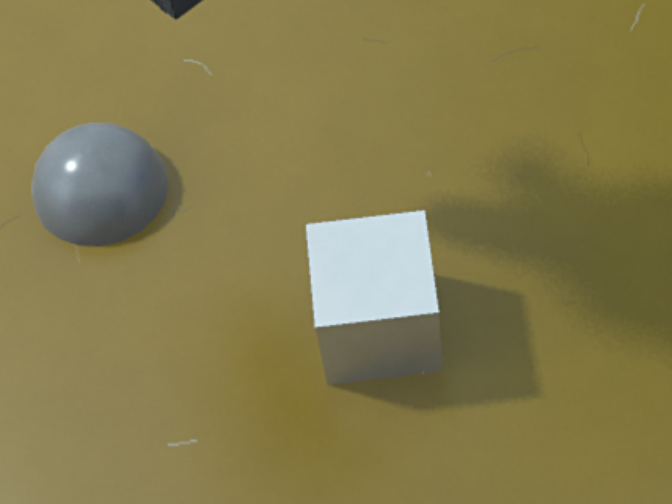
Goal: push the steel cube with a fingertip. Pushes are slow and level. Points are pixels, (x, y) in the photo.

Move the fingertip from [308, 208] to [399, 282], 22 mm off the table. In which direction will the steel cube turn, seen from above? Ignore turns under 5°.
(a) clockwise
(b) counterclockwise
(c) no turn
a

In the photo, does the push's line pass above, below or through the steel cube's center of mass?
Above it

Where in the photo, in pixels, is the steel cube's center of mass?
[375, 298]
